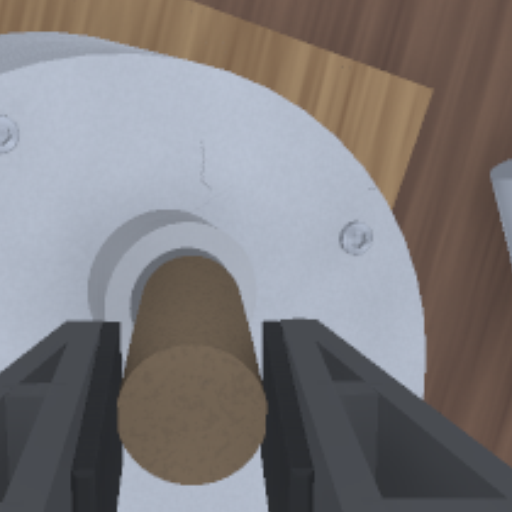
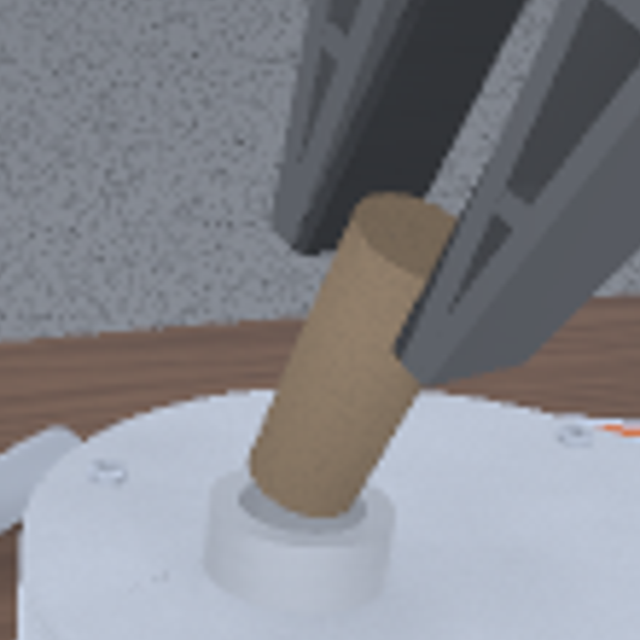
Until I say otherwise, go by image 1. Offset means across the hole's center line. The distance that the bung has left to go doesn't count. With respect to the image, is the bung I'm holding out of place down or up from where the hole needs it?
up

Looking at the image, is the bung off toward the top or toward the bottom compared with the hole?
It's off toward the top of the image.

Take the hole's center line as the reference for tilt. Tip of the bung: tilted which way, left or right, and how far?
21° to the right

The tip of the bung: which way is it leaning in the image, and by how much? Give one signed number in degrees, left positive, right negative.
-21°

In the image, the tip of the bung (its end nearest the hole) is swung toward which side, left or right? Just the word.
right
